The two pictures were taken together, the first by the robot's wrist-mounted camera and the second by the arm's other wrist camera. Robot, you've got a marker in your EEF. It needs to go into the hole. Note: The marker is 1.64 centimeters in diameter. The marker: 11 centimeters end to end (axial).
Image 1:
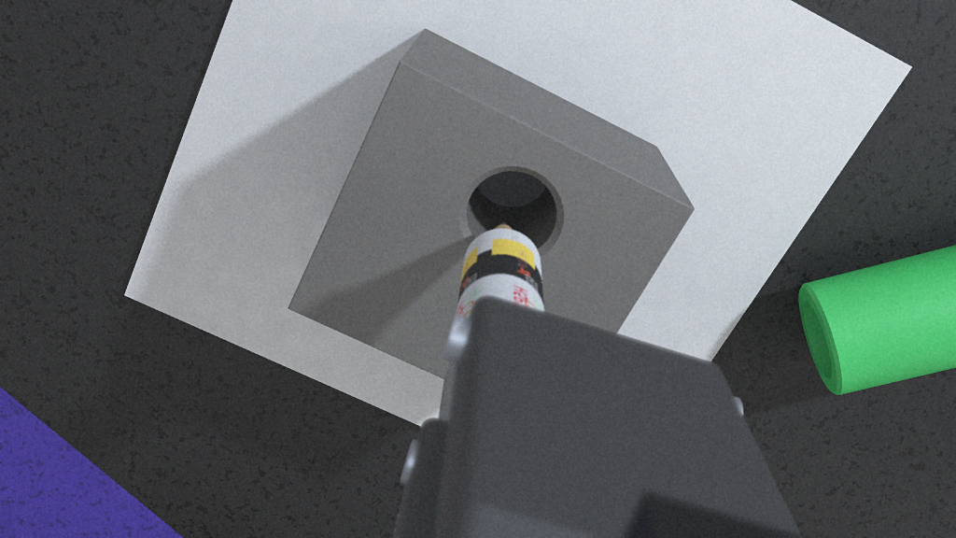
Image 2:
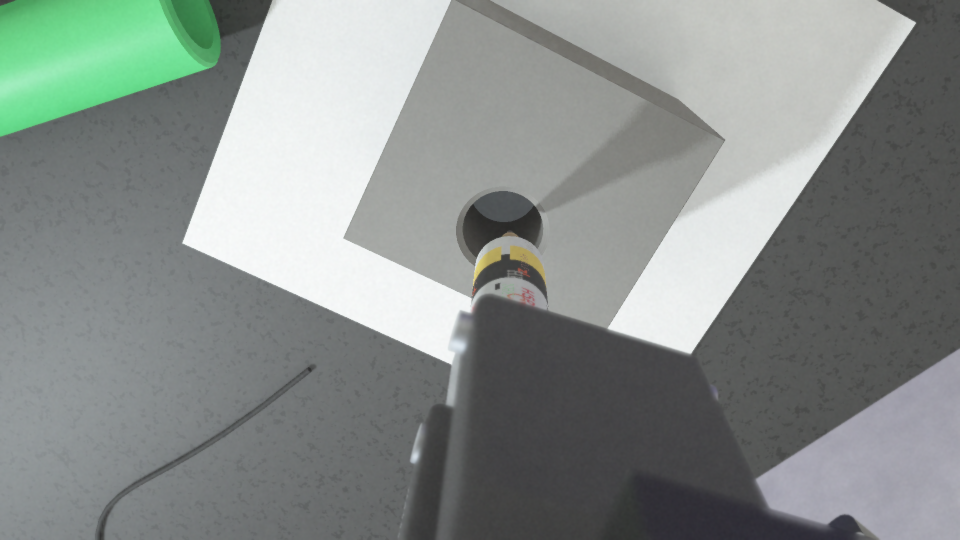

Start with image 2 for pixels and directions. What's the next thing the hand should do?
It's lined up and straight, so push it straight in.

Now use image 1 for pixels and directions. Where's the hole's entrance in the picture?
x=511, y=217

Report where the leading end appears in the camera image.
x=503, y=225

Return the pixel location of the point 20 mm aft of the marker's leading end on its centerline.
x=502, y=255

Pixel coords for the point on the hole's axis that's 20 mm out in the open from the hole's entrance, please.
x=511, y=246

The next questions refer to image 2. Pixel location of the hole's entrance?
x=502, y=231

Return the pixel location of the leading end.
x=509, y=233

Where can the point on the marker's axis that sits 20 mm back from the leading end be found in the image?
x=509, y=260

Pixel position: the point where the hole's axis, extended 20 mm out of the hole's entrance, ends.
x=502, y=258

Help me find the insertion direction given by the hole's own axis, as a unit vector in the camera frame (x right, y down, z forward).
[0.03, -0.37, 0.93]

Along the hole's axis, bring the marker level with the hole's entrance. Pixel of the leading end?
x=509, y=228

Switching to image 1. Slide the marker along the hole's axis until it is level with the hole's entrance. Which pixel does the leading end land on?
x=503, y=220
